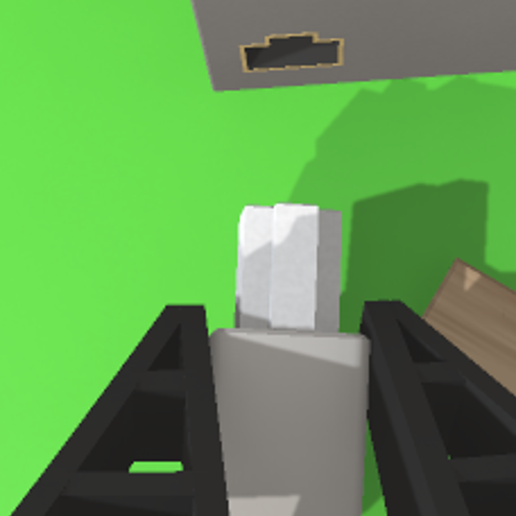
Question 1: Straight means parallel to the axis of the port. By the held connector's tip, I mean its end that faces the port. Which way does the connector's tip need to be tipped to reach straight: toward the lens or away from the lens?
Away from the lens, by 3°.
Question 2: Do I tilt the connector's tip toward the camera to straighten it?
No.
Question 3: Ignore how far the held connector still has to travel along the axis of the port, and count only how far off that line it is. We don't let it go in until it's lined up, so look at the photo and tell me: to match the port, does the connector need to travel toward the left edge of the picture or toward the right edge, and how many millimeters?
Toward the right edge, 1.6 mm
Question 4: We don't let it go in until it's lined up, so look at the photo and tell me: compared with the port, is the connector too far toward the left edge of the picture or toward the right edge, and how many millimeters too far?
Toward the left edge, 1.6 mm
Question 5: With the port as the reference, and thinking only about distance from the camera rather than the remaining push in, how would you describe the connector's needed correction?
Further from the camera
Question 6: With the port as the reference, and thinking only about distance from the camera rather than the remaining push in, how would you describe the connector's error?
Closer to the camera than the target
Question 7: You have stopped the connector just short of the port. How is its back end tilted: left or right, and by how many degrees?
Left, 5°
